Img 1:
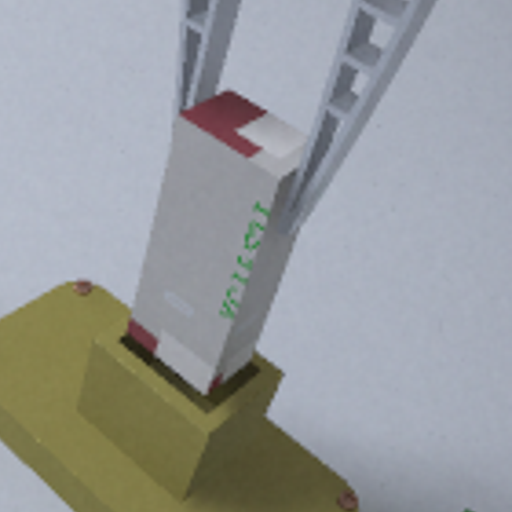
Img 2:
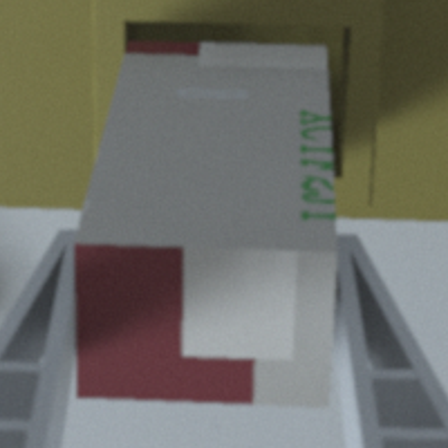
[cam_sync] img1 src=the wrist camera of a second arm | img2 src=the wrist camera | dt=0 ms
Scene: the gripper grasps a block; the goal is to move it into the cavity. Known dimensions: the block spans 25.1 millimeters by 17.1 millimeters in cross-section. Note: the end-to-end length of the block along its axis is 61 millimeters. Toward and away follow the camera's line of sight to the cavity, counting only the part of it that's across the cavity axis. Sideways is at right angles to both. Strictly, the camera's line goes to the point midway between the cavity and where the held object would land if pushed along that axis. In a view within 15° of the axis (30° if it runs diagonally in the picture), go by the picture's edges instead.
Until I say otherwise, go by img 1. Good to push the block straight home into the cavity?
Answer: Yes. It's lined up and straight, so slide it straight in.
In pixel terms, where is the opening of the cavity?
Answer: (190, 355)
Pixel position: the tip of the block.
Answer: (188, 345)
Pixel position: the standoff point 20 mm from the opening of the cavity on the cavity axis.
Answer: (209, 295)
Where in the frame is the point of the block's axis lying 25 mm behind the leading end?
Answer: (213, 268)
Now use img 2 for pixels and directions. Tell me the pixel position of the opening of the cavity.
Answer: (235, 100)
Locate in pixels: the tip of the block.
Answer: (225, 106)
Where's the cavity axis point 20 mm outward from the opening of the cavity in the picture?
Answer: (229, 159)
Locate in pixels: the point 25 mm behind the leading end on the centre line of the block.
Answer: (217, 182)
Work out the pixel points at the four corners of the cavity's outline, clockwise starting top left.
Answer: (123, 20), (351, 26), (342, 178), (124, 171)
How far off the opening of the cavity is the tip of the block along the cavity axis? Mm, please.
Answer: 2 mm
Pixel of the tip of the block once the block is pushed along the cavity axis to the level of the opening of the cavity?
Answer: (226, 100)
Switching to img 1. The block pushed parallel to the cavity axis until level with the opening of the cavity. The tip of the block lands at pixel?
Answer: (186, 352)
